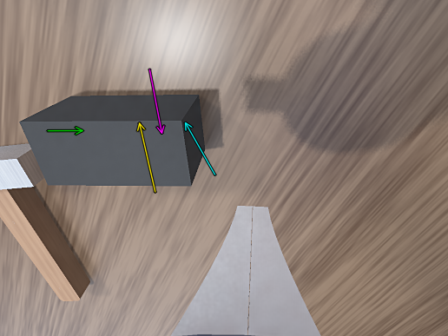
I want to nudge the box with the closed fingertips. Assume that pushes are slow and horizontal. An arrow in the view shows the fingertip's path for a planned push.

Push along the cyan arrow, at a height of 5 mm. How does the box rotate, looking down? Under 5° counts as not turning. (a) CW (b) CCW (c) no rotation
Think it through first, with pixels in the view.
The push goes from (215, 174) to (185, 122).
In the view, it goes mostly up.
The center of mass is at (126, 137). Projected to the push's height, it's at (137, 126).
The push's line passes right of the center of mass.
Pushing up, right of the center of mass, turns it counterclockwise.
Answer: b
